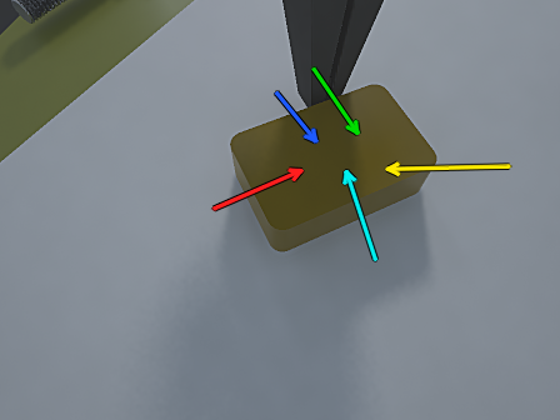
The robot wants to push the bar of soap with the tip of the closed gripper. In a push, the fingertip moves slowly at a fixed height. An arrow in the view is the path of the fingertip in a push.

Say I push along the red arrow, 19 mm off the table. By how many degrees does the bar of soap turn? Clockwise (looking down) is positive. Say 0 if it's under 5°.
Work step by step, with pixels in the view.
The push goes from (214, 208) to (301, 170).
In the view, it goes mostly right.
The center of mass is at (330, 164). Projected to the push's height, it's at (331, 157).
The push's line passes through the center of mass.
Pushing right, through the center of mass, slides it with almost no turn.
Answer: 0
